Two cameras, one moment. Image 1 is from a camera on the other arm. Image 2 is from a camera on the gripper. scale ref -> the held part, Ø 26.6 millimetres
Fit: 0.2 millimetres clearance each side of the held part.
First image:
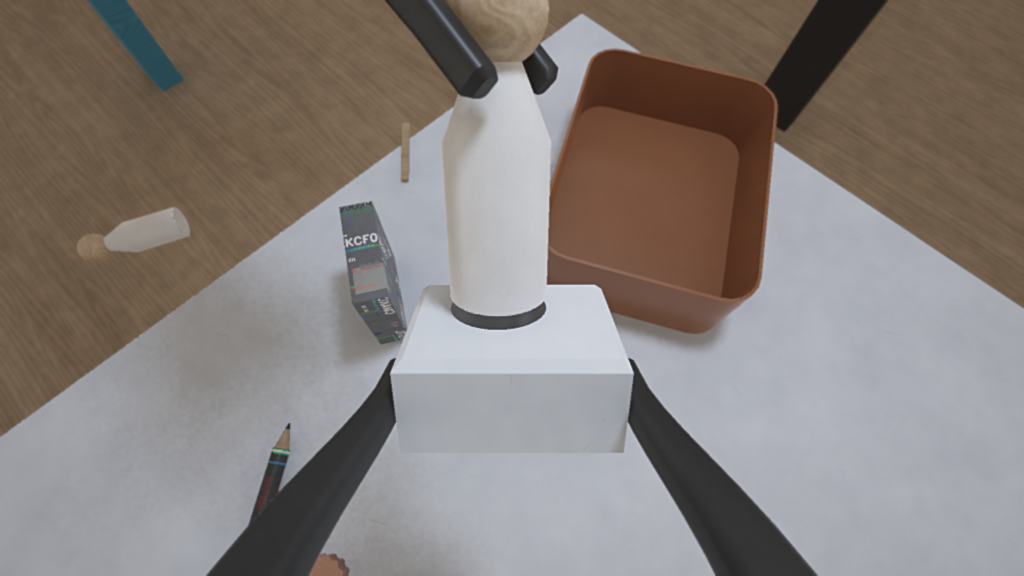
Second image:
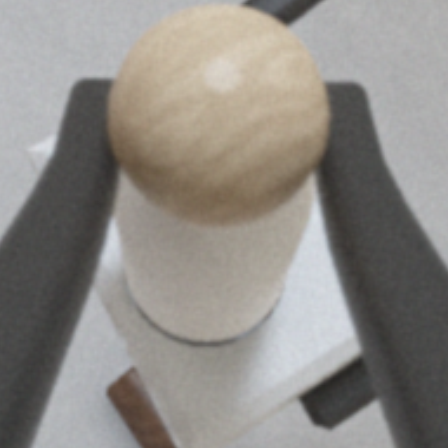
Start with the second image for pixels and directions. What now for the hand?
It's lined up and straight, so guide it straight in.
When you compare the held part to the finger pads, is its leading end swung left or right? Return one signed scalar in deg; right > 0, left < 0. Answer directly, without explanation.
-1
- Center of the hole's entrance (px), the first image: (498,306)
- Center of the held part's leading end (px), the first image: (498,294)
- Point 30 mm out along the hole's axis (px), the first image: (497,202)
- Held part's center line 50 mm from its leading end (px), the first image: (496,104)
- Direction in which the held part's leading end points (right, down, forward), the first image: [0.00, 0.91, 0.42]
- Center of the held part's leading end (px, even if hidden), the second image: (206,254)
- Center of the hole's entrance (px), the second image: (206,259)
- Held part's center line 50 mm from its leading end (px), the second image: (214,165)
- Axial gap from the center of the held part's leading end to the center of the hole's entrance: 3.7 mm
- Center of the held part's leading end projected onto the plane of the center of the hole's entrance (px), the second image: (206,259)
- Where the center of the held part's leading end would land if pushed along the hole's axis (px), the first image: (498,306)
